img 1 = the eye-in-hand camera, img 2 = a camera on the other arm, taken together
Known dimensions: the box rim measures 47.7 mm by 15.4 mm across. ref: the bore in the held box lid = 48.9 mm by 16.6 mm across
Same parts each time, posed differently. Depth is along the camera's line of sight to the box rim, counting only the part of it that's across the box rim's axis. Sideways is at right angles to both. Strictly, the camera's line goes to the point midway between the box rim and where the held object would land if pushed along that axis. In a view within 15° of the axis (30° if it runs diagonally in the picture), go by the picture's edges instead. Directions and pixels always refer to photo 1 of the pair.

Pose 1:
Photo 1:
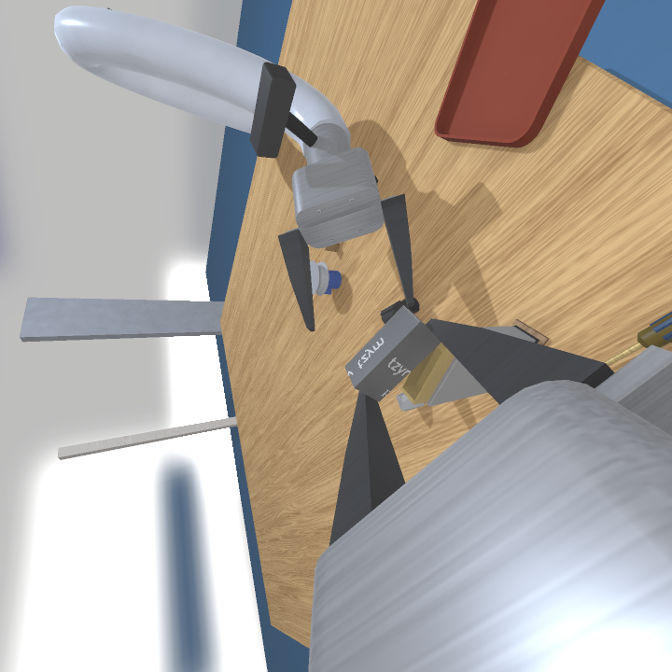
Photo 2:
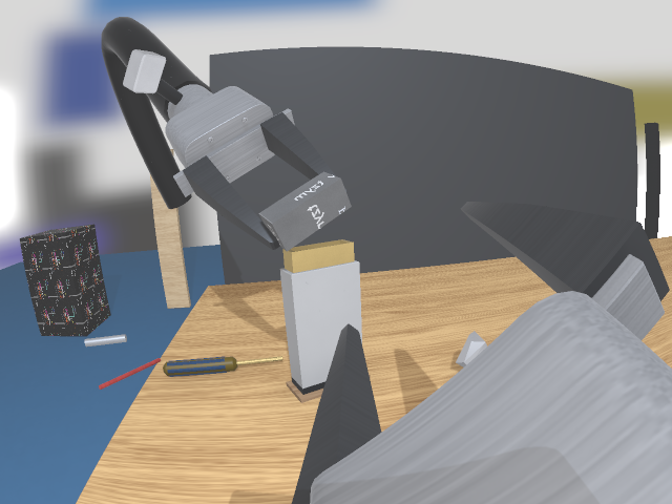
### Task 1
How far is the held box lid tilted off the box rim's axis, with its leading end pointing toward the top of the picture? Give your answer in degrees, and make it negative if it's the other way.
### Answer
-29
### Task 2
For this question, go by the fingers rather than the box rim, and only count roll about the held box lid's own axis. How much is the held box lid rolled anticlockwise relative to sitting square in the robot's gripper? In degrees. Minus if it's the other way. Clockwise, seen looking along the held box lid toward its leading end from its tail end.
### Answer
0
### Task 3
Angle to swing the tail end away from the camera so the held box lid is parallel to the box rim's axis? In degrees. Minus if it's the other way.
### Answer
10
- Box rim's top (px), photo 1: x=420, y=370

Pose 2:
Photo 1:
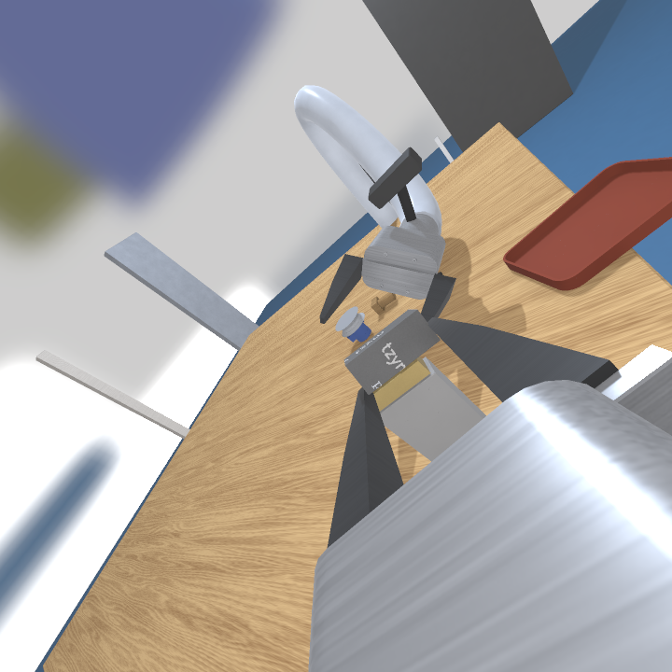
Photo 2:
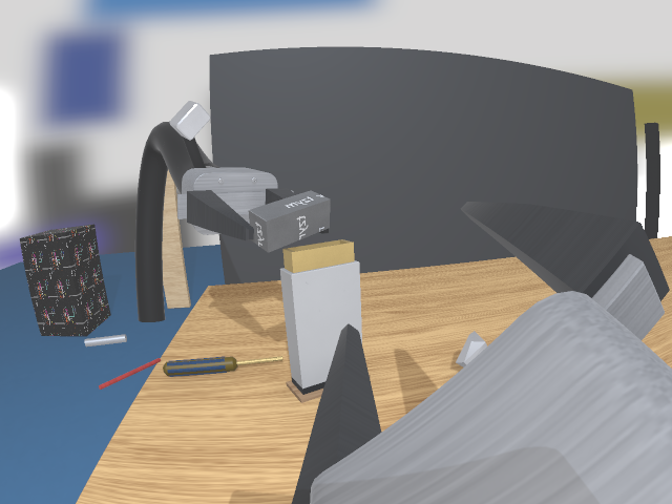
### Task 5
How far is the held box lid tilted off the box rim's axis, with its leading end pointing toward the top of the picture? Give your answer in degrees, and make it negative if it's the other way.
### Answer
-10
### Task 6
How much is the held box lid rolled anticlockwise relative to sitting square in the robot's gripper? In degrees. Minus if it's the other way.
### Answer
11
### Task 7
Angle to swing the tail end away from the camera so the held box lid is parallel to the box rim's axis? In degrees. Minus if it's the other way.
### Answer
-18
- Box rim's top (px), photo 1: x=387, y=376

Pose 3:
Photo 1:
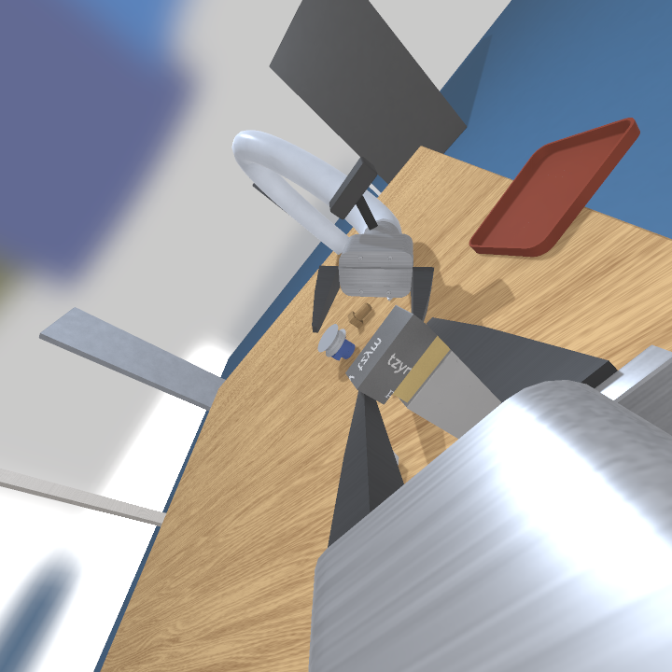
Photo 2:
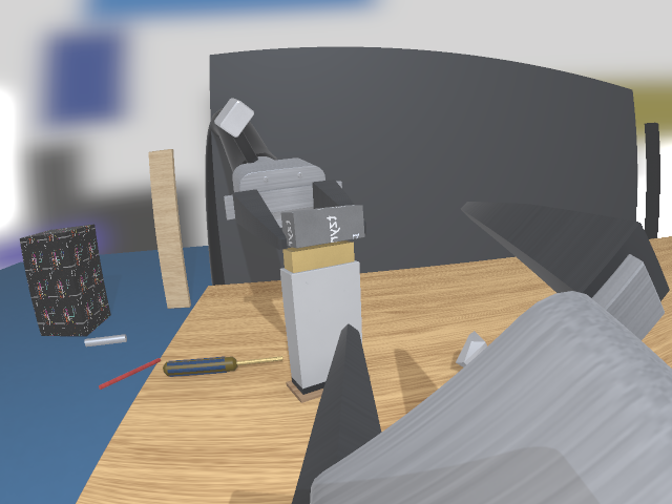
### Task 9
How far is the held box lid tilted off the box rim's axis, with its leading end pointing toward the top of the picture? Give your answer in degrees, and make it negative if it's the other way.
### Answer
0
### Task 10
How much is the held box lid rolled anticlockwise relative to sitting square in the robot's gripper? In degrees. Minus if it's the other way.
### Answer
10
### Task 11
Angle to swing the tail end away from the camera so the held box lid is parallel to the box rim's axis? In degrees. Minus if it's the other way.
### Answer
3
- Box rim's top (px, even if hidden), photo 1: x=409, y=358

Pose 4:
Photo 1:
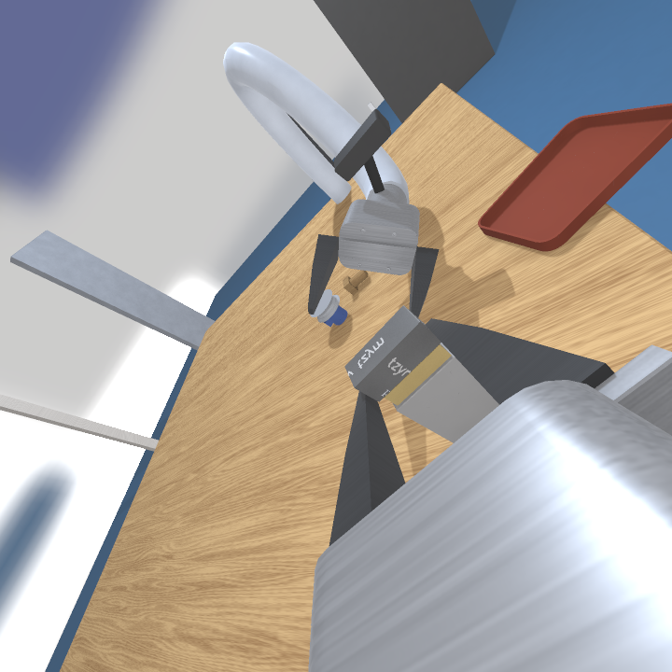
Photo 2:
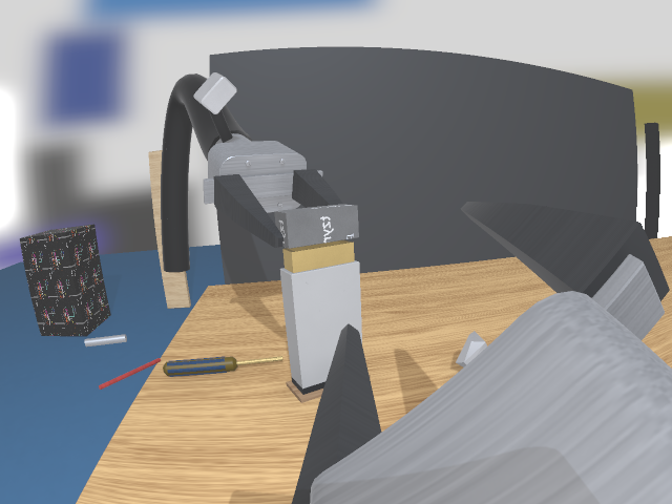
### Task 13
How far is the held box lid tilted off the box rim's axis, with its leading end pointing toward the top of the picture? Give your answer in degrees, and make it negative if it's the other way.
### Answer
0
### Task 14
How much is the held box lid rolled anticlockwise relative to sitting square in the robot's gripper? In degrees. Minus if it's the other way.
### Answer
0
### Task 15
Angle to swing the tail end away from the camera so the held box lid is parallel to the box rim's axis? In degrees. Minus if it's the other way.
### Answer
0
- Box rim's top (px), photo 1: x=405, y=364

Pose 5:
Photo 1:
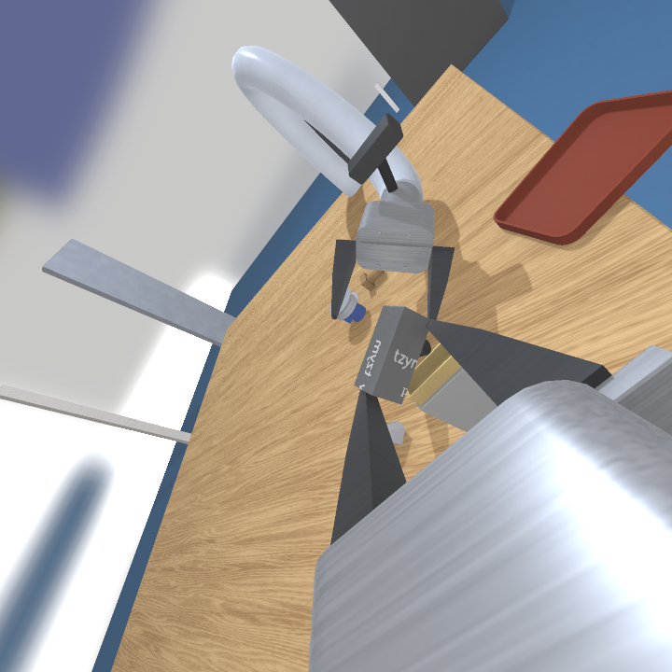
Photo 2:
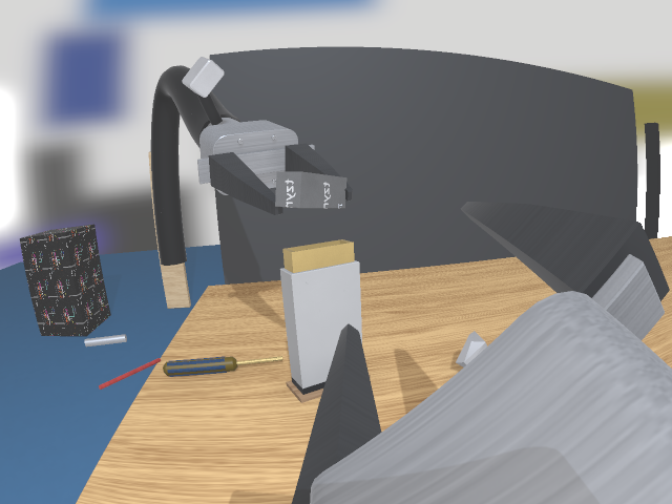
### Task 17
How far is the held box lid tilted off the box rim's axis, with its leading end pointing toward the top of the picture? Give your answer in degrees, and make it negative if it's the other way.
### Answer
7
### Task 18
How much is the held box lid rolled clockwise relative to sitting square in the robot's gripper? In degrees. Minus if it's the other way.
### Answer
-25
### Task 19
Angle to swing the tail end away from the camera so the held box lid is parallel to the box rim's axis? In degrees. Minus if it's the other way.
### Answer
-2
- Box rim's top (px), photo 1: x=427, y=368
